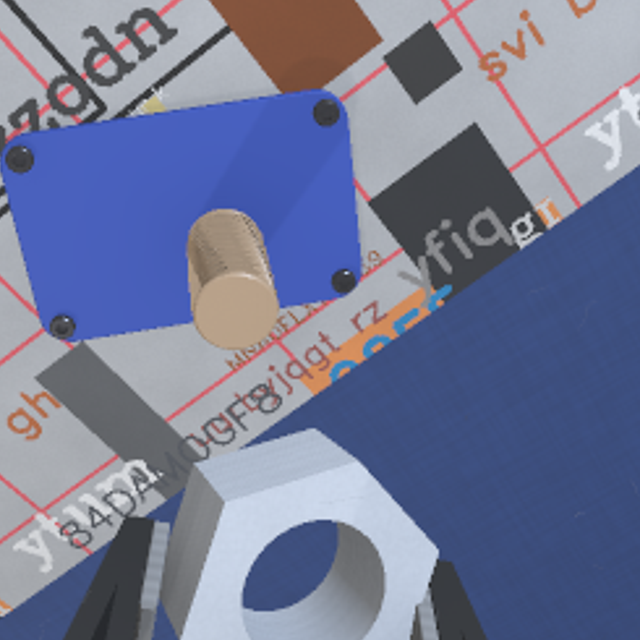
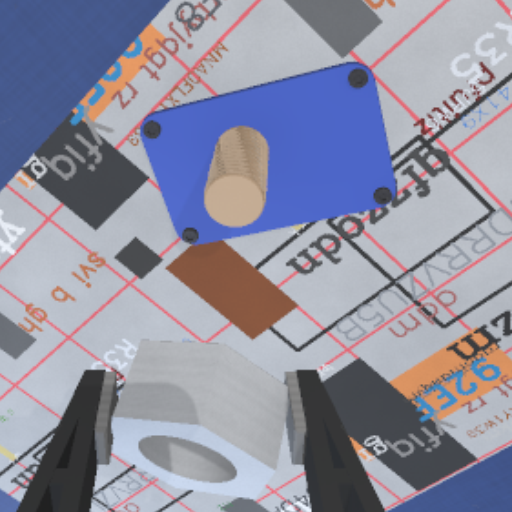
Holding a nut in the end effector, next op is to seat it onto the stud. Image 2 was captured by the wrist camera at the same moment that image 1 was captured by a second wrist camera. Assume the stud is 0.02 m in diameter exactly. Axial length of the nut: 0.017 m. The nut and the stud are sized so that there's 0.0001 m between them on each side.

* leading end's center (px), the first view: x=274, y=545
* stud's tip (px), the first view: x=236, y=313
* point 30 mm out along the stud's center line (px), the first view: x=247, y=383
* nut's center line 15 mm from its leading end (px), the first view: x=309, y=588
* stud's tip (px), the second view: x=234, y=201
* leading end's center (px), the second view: x=208, y=382
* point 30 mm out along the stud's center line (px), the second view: x=226, y=253
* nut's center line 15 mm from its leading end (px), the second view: x=189, y=450
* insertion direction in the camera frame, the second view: [0.12, -0.47, 0.88]
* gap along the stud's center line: 7.85 cm
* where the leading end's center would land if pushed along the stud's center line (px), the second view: x=235, y=205
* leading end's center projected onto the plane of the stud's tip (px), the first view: x=235, y=307
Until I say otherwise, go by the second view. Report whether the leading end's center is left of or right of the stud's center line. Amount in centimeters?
right, 0.06 cm
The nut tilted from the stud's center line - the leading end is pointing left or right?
right
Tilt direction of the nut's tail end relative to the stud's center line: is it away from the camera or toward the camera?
away
